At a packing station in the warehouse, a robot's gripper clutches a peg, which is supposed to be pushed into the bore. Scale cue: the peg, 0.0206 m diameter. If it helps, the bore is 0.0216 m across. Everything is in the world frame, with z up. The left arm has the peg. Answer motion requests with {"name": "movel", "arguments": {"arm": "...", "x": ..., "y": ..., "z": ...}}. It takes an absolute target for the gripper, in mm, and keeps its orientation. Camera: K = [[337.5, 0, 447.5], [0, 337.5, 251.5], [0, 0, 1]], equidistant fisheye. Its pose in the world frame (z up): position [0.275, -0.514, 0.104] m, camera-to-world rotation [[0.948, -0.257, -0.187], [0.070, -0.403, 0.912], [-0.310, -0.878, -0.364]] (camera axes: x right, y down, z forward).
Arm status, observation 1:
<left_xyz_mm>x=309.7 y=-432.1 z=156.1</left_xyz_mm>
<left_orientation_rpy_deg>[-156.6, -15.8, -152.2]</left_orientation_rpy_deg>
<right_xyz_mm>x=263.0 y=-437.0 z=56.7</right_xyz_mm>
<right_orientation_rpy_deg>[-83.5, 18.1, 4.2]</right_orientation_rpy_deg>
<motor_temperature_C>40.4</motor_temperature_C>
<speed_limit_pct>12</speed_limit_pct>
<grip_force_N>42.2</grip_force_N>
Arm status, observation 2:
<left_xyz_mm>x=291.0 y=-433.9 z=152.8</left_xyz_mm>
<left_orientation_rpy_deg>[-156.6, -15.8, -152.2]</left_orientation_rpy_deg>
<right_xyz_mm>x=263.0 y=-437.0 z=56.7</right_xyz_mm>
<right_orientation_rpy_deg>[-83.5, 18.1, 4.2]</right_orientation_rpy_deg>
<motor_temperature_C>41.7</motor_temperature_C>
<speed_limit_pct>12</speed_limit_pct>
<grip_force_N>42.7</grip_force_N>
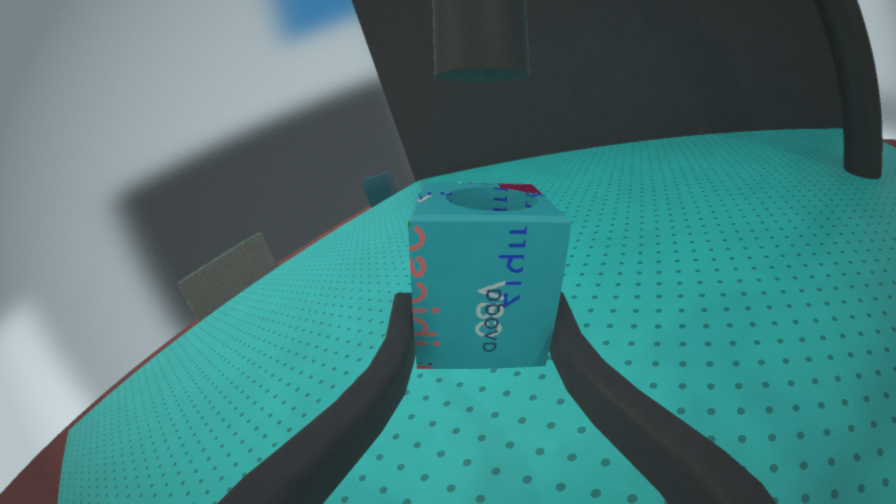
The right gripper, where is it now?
x=263.0 y=-437.0 z=56.7

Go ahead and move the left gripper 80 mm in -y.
{"name": "movel", "arguments": {"arm": "left", "x": 291.0, "y": -513.9, "z": 152.8}}

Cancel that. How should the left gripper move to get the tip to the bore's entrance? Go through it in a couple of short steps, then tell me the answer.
Now at x=291.0 y=-433.9 z=152.8
Move by x=-6.0 y=0.2 z=-27.5
x: 291.0 - 6.0 = 285.0
y: -433.9 + 0.2 = -433.7
z: 152.8 - 27.5 = 125.3
Final answer: {"name": "movel", "arguments": {"arm": "left", "x": 285.0, "y": -433.7, "z": 125.3}}
